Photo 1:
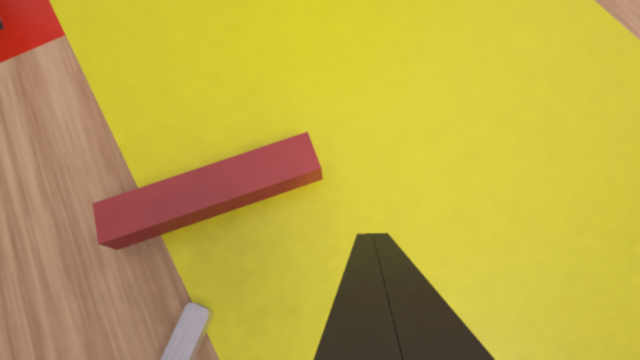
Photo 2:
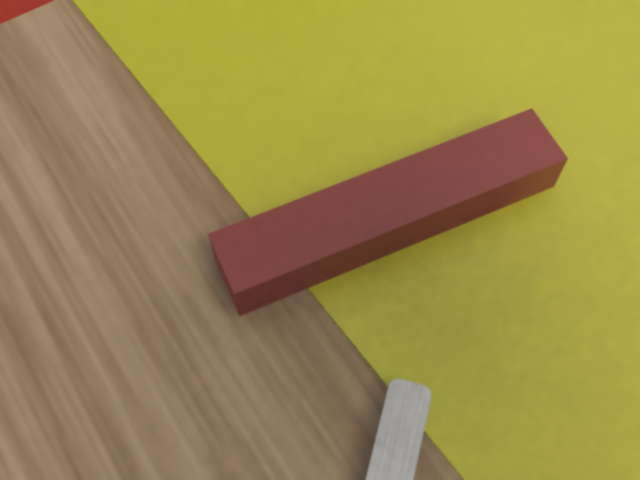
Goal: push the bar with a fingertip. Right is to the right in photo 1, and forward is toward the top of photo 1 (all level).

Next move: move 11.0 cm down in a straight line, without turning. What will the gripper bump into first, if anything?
Nothing
